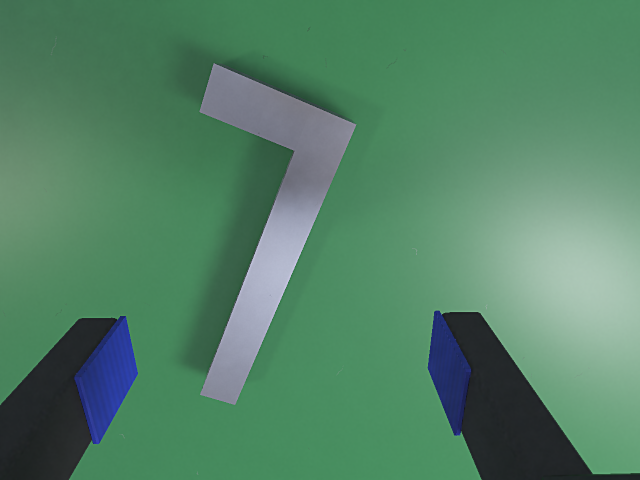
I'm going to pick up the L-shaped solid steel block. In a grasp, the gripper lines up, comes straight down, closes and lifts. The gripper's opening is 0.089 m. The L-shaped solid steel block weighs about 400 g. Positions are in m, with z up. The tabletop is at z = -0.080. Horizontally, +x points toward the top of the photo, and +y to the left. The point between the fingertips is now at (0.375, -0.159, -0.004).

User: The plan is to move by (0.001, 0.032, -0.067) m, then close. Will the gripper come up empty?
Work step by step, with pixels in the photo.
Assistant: Open fingertips: (118, 249) and (319, 247)
Their height above the table: 0.008 m
Way in: clear.
The fingers overlap it by 0.007 m from their tips.
Width at the pads: 0.023 m
Once gripped, the pads press on it head-on.
Weight: about 400 g
Center of mass: (267, 240), 0.006 m horizontally from the middle of where it's gripped
The pads can hold that.
Answer: No.
